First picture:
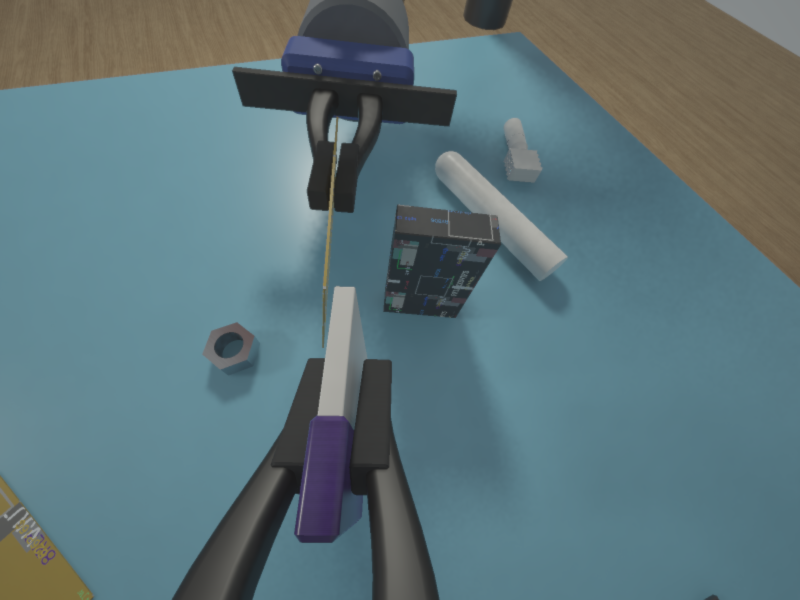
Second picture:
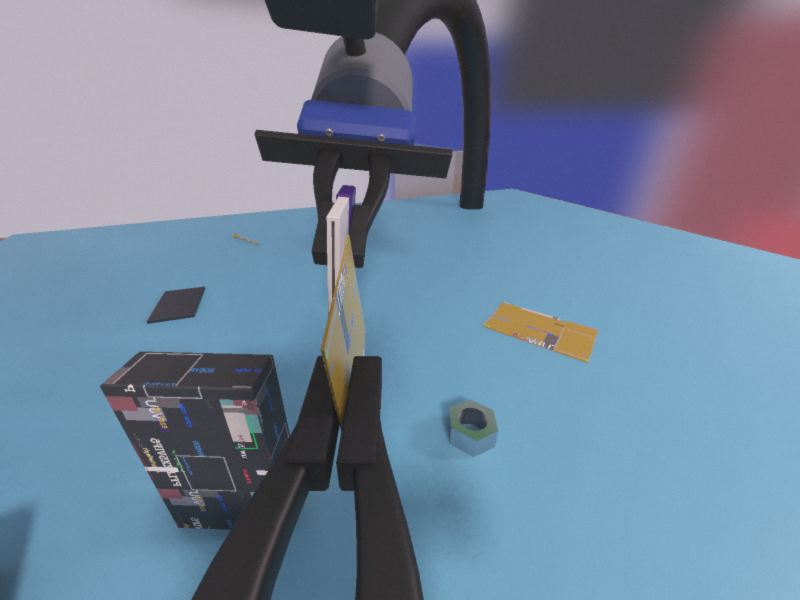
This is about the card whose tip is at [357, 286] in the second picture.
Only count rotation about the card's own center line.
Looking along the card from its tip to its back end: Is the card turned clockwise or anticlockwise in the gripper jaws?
clockwise
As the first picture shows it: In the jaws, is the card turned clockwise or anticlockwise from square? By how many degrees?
clockwise, 6 deg
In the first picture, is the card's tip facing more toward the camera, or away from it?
toward
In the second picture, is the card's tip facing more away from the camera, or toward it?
away
